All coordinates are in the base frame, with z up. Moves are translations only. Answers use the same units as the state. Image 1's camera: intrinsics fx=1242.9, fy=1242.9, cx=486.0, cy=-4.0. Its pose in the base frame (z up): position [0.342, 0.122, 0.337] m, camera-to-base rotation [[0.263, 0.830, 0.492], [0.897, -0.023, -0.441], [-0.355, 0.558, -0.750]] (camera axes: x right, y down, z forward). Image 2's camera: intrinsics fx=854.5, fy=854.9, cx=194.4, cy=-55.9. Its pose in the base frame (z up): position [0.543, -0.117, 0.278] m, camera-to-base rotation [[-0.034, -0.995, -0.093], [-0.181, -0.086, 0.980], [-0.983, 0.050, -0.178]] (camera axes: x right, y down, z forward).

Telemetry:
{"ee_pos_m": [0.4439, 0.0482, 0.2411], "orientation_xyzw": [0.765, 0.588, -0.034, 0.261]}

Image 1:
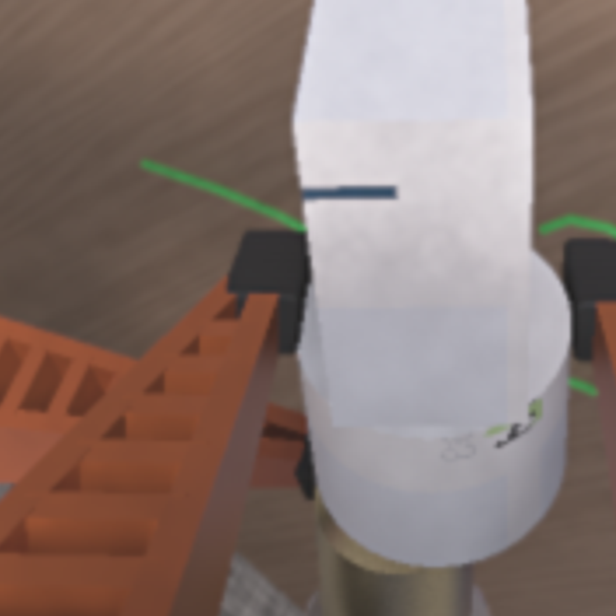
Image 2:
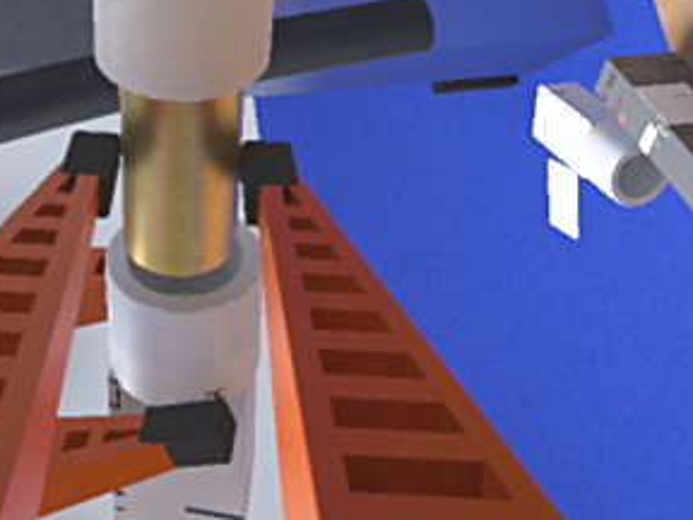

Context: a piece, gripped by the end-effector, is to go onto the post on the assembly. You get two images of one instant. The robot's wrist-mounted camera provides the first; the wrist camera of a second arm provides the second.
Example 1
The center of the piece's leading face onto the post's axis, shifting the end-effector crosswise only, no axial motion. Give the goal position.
[0.4423, 0.0436, 0.2430]

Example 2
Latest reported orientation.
[0.765, 0.588, -0.034, 0.261]
